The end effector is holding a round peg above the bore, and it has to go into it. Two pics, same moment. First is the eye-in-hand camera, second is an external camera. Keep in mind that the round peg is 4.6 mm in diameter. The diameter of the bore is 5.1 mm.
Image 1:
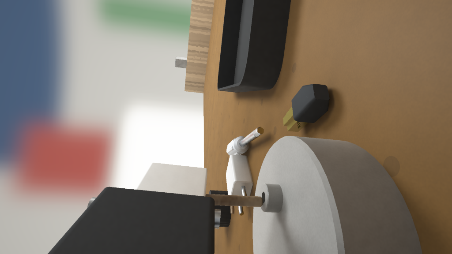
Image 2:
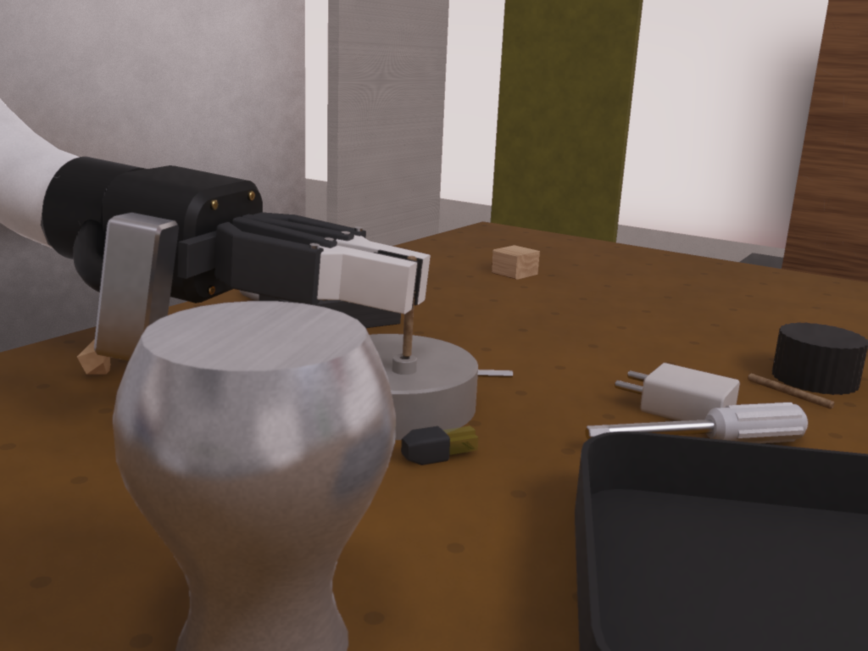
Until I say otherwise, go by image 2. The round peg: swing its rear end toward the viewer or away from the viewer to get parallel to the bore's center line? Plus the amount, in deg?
toward, 1°

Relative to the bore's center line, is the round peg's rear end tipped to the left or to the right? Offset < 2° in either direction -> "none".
none

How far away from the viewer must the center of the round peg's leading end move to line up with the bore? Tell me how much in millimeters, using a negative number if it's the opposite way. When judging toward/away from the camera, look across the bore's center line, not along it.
-2.1

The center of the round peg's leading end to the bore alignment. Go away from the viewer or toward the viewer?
toward

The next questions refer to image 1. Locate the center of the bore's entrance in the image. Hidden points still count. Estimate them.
(263, 197)

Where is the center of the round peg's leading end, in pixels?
(262, 201)

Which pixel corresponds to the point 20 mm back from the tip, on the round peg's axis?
(218, 199)

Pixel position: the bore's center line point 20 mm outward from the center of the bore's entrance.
(219, 195)

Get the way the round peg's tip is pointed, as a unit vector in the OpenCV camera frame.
[0.99, 0.08, 0.13]

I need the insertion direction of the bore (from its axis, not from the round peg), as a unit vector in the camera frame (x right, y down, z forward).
[0.99, 0.09, 0.14]

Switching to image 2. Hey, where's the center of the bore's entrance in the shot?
(404, 357)

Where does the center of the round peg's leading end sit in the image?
(406, 356)

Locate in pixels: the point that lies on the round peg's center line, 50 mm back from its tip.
(411, 258)

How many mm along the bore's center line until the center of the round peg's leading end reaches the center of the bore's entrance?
0.2 mm

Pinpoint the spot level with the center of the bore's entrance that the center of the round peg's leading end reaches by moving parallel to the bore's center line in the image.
(406, 356)

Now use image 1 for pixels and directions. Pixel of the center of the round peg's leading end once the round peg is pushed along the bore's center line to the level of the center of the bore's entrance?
(262, 201)

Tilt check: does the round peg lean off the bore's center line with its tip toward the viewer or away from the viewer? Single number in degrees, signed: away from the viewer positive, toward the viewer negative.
-1
